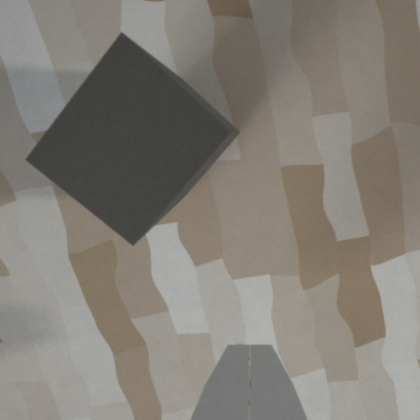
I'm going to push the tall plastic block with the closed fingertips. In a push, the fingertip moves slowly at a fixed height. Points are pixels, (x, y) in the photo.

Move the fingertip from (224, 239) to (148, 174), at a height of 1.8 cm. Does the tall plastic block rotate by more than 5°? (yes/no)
yes
